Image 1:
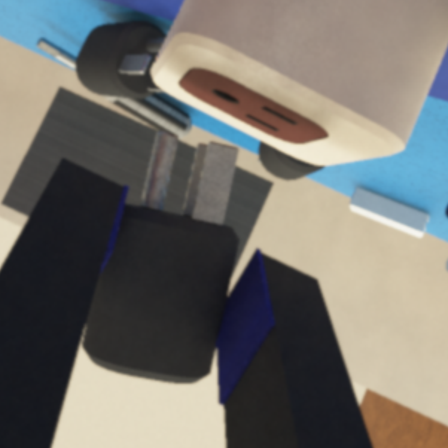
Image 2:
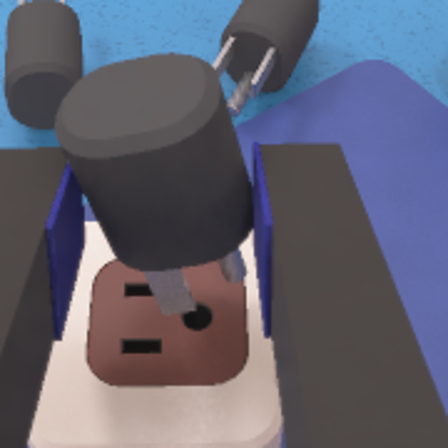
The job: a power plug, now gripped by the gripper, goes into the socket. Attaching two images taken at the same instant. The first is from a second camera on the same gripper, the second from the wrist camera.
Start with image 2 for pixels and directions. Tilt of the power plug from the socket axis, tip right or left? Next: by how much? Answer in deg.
right, 13 degrees
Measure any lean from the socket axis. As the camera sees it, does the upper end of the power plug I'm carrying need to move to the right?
Yes
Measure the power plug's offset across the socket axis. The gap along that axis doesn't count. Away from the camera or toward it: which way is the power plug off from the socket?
away
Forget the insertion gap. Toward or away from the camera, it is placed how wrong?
Too far away from the camera
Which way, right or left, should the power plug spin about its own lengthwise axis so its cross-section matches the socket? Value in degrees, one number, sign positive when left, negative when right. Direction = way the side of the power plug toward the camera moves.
0
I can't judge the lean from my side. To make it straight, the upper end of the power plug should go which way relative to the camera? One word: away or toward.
toward
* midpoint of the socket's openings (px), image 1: (249, 108)
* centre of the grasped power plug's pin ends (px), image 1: (194, 139)
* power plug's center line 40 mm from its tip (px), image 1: (153, 325)
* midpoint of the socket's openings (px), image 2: (168, 316)
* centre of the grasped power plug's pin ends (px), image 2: (206, 279)
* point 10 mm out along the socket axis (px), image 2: (166, 289)
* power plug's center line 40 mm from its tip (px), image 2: (148, 133)
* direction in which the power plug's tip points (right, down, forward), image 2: [0.24, 0.75, 0.62]
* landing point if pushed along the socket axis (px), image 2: (206, 309)
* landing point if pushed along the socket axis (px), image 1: (216, 93)
